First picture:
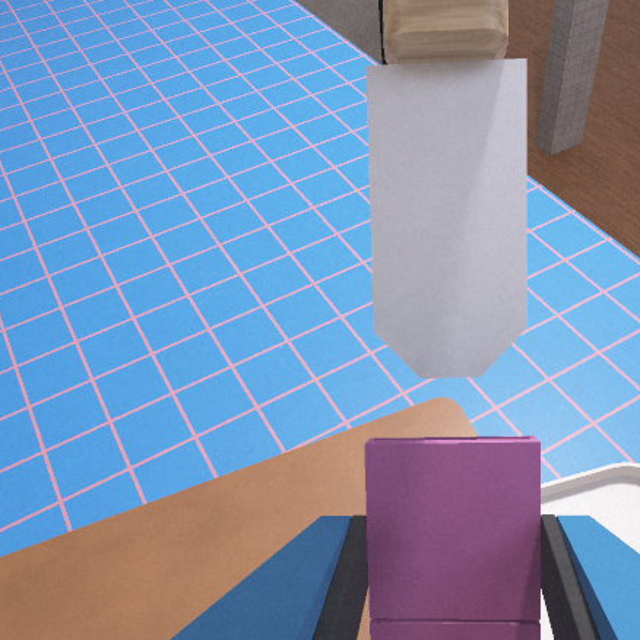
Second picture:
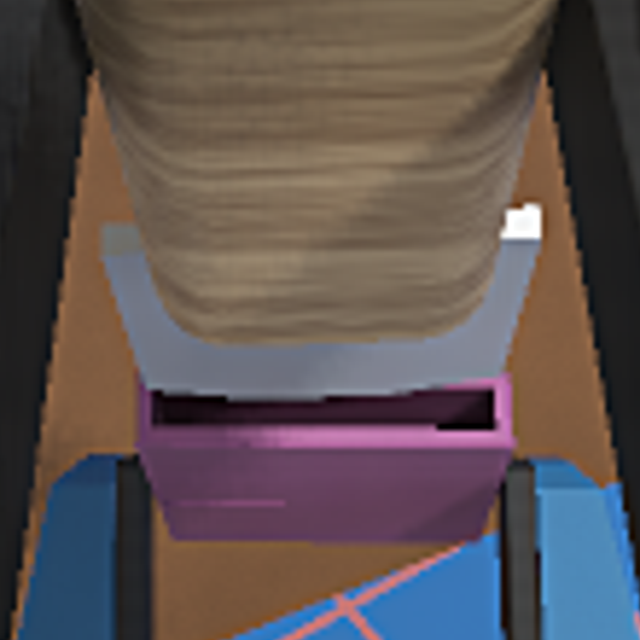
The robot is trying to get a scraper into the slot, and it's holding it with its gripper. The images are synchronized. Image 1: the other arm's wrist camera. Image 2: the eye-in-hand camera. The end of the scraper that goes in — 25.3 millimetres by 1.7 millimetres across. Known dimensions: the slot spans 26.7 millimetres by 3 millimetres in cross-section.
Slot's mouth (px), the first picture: [451, 438]
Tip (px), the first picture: [450, 377]
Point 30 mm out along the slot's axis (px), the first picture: [448, 258]
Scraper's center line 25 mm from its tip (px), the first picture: [448, 224]
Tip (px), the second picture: [323, 391]
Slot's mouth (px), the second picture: [323, 407]
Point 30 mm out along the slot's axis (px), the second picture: [321, 328]
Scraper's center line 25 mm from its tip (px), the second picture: [321, 321]
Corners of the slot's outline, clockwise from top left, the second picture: [152, 386], [494, 387], [496, 429], [151, 427]
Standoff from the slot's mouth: 10.4 mm
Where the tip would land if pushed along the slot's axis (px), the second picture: [323, 415]
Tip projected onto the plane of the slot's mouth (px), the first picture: [451, 439]
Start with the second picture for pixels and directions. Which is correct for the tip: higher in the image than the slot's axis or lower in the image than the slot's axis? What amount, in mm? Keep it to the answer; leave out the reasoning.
0.6 mm lower
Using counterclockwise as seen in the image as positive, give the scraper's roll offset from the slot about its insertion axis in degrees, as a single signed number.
2.3
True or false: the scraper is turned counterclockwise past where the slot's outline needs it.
True
